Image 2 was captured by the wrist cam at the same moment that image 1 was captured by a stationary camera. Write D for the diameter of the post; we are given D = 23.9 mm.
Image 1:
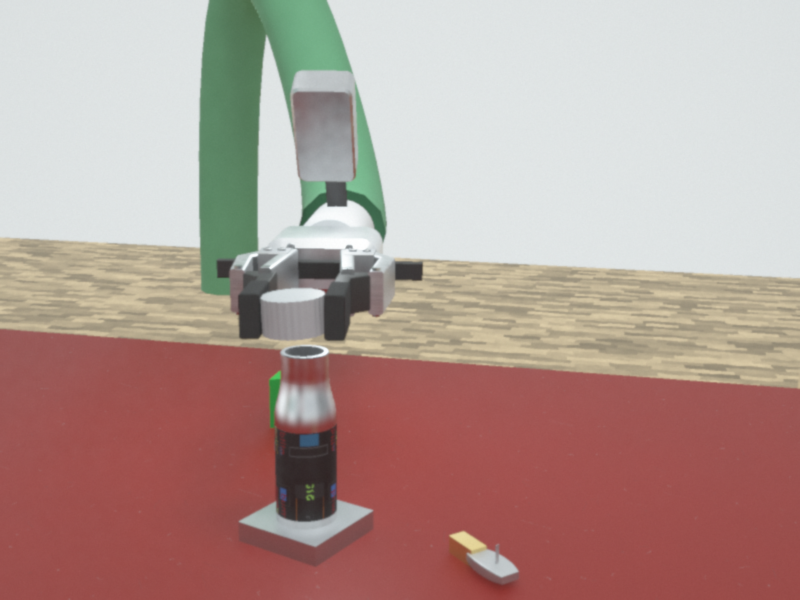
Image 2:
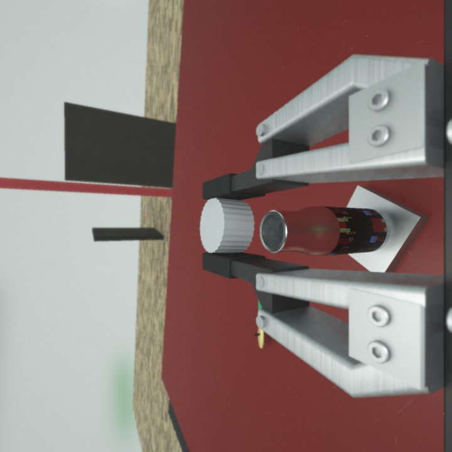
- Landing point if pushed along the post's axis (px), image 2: (257,226)
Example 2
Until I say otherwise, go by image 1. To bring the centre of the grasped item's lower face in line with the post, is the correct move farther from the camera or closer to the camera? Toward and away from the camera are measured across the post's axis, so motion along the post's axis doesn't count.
Farther
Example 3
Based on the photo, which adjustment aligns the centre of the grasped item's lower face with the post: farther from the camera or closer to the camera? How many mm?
Farther, 13 mm
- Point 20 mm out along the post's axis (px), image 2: (241,231)
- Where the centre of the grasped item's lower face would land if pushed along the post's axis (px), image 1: (295,358)
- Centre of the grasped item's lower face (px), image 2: (239,226)
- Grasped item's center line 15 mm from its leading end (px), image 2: (216,225)
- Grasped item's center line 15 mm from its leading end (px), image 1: (292,301)
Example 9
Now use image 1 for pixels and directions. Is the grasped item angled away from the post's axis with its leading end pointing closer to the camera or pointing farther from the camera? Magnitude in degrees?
Closer, 1°
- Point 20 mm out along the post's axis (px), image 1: (304,311)
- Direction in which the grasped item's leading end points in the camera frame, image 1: [0.04, 0.98, 0.21]
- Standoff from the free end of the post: 13 mm
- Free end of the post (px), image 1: (304,351)
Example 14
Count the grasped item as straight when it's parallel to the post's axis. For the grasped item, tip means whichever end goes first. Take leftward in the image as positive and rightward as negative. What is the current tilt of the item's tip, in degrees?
-3°
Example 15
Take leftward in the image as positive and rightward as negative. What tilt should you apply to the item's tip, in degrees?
3°
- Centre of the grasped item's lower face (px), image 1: (295,332)
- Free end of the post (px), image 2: (271,231)
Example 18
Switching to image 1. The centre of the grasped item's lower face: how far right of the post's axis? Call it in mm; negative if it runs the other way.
-5
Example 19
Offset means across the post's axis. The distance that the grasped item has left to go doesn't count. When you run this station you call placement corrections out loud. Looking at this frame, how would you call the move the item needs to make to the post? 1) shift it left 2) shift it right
2
